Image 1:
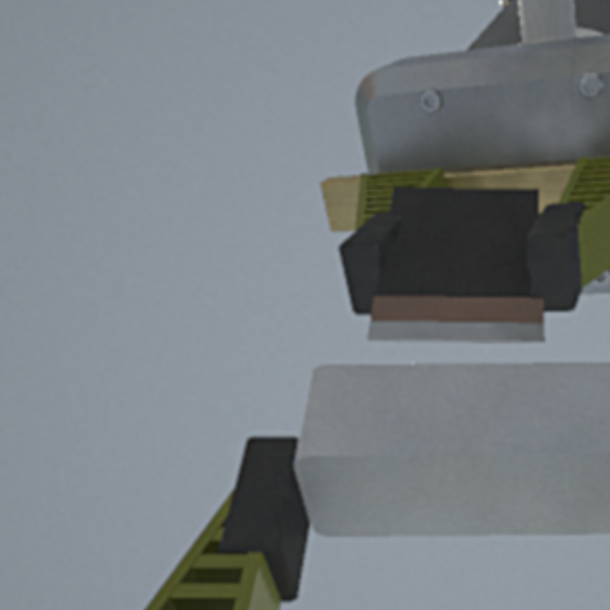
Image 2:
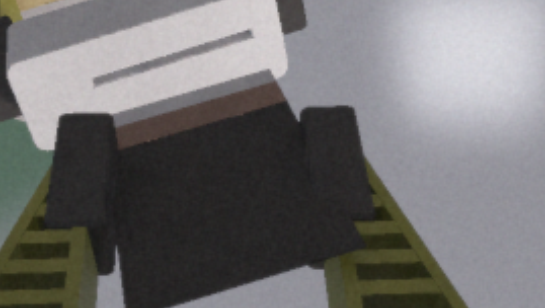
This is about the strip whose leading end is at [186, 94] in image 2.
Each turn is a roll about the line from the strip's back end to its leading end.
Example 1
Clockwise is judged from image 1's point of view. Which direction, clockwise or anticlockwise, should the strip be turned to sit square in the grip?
anticlockwise

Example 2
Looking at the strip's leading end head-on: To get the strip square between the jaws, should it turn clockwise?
no
